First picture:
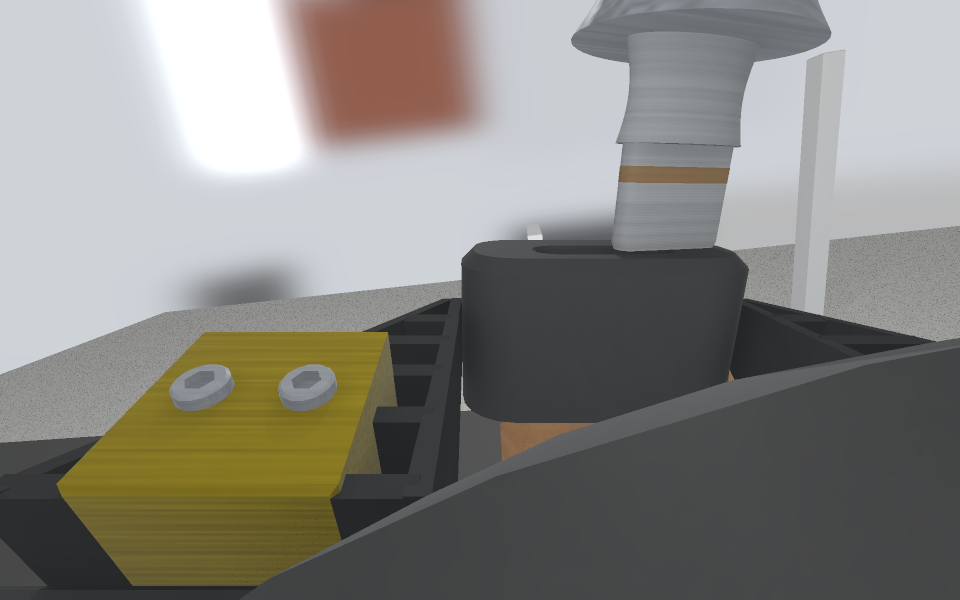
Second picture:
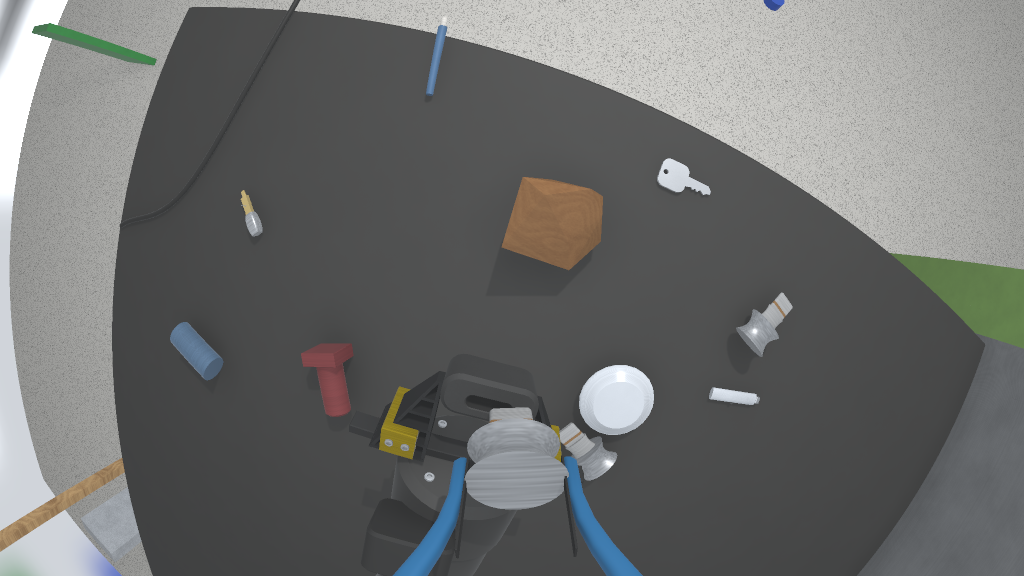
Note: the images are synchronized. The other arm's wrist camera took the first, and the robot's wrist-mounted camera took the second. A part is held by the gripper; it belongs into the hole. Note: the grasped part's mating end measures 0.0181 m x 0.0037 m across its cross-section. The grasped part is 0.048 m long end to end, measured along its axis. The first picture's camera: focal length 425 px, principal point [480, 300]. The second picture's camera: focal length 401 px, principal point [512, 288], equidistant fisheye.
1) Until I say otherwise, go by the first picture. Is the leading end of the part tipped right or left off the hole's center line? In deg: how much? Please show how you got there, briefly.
Leading end at [663, 247]
30 mm back along its center line: [698, 23]
If it were straight, that would be at [693, 23]
The difference has a component of 5.2 px right
At about 8.37 px/mm, that's 5.2 / 8.37 = 0.6 mm
Its back end leans asin(0.6 / 30) = 1° that way, so its leading end points left
Answer: left, 1 degree
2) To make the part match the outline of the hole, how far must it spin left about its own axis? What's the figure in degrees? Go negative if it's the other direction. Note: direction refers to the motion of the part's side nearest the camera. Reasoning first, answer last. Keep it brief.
Across its leading end, its midline runs from [616, 249] to [707, 245]
Matched to the hole, that would run from [609, 246] to [718, 248]
So it's rolled about 17° right
Answer: 17
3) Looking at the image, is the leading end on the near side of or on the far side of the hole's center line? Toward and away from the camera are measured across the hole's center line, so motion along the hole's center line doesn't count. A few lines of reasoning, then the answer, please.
The first picture: leading end at [663, 247], hole at [602, 249]
The second picture: leading end at [510, 411], hole at [488, 406]
Let g be the gap along the axis, d the offset away from the first picture's camera, and s the offset to the right in the first picture
s ≈ 8.9 mm
In the first picture it looks 0.8 mm out along the axis: 0.98 g + 0.18 d - 0.01 s = 0.8
In the second picture it looks 1.8 mm out along the axis: 0.48 g - 0.74 d + 0.47 s = 1.8
Solving: g = 0.3 mm, d = 3.4 mm
Answer: far side
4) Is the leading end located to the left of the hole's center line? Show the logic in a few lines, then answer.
Leading end at [663, 247], hole at [602, 249]
Gap along the axis ≈ 0.3 mm
Pushed straight in, it lands at [663, 249]
Its miss has a component of 61.1 px right
Scale that way ≈ 6.88 px/mm
Offset = 61.1 / 6.88 = 8.9 mm
Answer: no
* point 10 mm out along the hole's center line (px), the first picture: [608, 182]
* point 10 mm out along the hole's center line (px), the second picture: [488, 417]
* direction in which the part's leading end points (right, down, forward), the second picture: [-0.05, -0.21, 0.98]
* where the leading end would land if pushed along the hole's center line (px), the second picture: [510, 411]
